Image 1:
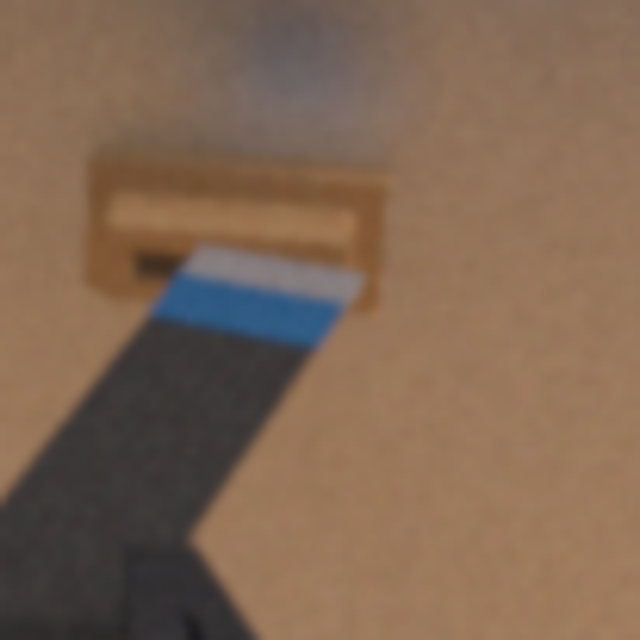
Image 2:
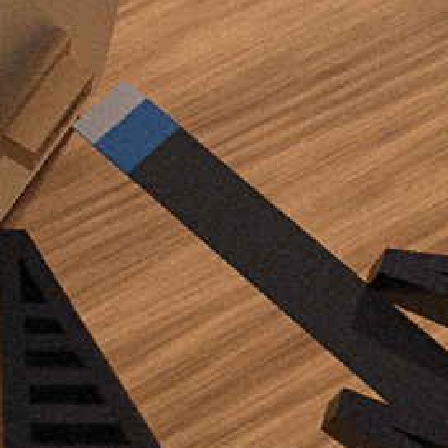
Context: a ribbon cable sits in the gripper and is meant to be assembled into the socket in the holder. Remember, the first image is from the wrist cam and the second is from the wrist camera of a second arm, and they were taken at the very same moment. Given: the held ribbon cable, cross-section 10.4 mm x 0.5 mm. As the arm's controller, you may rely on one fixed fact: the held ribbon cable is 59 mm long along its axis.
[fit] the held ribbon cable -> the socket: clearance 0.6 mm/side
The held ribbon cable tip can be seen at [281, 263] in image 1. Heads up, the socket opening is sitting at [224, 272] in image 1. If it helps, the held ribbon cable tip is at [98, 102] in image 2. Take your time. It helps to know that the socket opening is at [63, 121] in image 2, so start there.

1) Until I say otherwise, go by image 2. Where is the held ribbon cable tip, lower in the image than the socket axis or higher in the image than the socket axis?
Higher

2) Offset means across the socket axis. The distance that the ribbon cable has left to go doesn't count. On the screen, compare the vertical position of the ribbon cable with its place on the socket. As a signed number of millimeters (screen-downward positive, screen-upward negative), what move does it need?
+4 mm

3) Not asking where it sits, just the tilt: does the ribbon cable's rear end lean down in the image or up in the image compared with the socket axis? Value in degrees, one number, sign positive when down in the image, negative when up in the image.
10.6

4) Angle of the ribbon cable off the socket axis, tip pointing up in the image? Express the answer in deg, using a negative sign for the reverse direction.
10.6

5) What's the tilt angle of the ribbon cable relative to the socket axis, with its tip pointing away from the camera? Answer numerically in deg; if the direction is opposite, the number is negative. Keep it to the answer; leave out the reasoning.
6.0

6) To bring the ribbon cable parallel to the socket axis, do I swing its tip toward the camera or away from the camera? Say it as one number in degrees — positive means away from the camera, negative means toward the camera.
-6.0

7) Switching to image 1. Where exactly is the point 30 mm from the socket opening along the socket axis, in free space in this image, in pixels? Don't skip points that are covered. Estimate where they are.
[161, 518]

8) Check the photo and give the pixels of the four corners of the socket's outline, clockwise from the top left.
[132, 252], [317, 268], [316, 293], [131, 276]

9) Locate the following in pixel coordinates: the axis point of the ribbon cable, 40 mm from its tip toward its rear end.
[39, 594]

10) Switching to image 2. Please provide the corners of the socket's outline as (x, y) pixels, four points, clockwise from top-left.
[86, 87], [85, 94], [39, 155], [40, 149]

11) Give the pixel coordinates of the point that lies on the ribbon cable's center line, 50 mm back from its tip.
[402, 363]

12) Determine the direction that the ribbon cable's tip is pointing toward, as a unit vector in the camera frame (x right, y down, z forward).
[-0.70, -0.65, 0.31]

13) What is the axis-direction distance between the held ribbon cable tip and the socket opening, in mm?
3 mm

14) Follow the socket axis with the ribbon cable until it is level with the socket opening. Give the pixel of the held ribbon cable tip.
[79, 92]

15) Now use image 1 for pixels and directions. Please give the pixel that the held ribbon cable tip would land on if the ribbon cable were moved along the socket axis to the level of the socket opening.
[286, 243]
